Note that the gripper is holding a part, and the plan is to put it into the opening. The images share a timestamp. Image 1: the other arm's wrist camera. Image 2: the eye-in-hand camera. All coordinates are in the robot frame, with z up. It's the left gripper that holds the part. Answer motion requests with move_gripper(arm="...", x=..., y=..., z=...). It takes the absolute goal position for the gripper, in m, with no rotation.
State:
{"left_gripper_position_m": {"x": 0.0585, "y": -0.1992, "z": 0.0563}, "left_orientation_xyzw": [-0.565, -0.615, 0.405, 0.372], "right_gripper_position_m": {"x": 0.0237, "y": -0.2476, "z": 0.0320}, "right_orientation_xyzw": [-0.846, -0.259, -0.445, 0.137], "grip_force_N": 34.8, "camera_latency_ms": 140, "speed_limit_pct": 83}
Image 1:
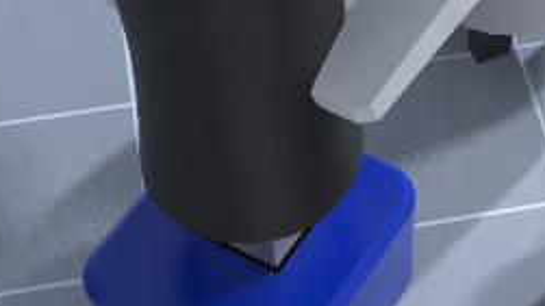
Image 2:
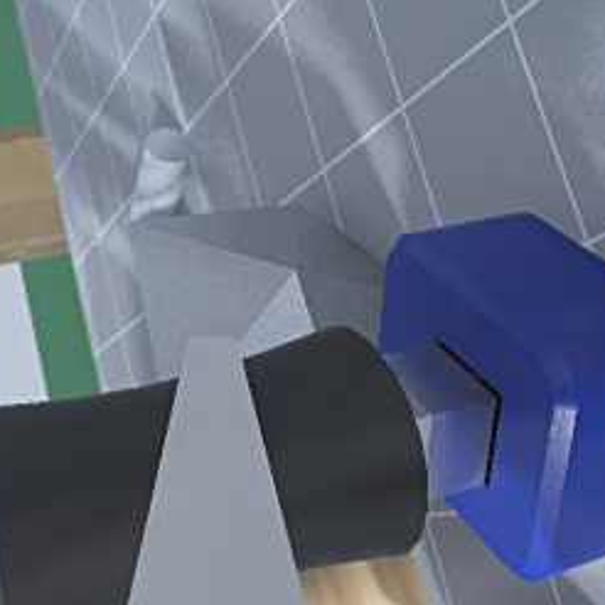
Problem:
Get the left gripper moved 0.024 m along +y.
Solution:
move_gripper(arm="left", x=0.0585, y=-0.1752, z=0.0563)
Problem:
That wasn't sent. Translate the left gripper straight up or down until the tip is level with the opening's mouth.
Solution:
move_gripper(arm="left", x=0.0585, y=-0.1992, z=0.0561)
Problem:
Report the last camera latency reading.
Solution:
140 ms
